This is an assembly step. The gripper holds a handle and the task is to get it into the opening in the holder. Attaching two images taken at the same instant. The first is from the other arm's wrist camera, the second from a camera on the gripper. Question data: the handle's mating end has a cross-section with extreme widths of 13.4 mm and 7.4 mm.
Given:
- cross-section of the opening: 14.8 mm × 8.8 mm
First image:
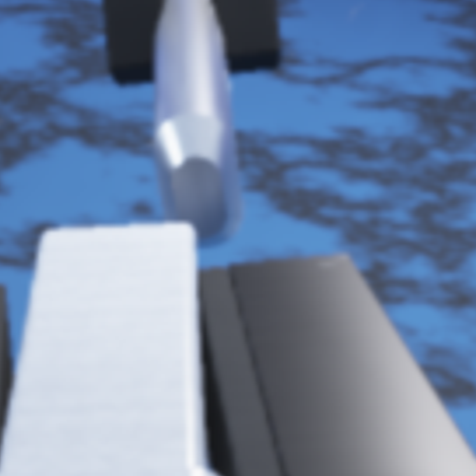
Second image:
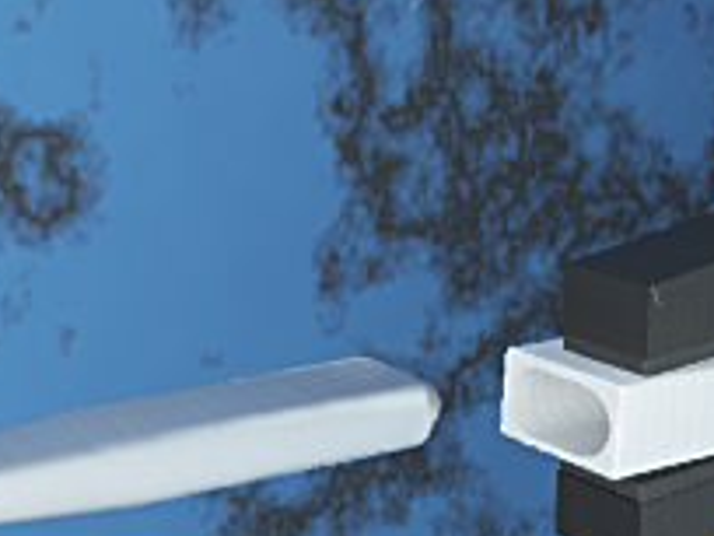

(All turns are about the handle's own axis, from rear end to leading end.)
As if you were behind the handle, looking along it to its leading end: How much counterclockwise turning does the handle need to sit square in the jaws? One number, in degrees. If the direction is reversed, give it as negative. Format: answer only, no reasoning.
3
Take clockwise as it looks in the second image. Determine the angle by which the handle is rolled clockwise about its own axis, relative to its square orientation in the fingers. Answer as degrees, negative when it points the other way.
3
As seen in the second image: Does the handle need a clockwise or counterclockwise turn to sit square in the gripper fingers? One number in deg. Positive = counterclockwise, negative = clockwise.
3
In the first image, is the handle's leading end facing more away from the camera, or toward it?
toward
